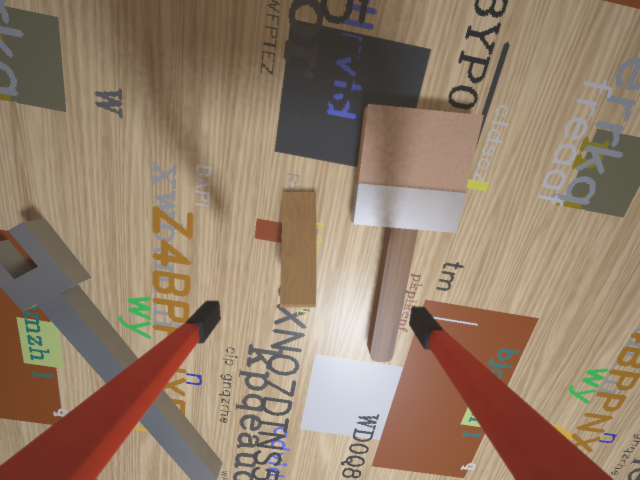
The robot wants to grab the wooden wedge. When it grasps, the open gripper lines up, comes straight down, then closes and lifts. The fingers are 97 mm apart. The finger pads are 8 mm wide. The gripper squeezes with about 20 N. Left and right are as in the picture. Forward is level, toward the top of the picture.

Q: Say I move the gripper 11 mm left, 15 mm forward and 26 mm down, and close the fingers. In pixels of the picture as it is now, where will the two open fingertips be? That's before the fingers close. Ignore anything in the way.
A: (217, 264) and (377, 269)

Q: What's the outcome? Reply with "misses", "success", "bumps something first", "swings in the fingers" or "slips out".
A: misses

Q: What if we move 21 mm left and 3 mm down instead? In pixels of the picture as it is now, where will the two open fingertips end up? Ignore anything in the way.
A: (182, 307) and (367, 312)

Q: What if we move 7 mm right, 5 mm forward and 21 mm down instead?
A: (245, 283) and (408, 288)

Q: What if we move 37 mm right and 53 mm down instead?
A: (301, 271) and (433, 274)

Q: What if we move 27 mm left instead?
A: (168, 310) and (357, 315)

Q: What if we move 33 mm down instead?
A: (241, 282) and (390, 287)

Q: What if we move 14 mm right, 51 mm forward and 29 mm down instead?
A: (255, 203) and (423, 209)
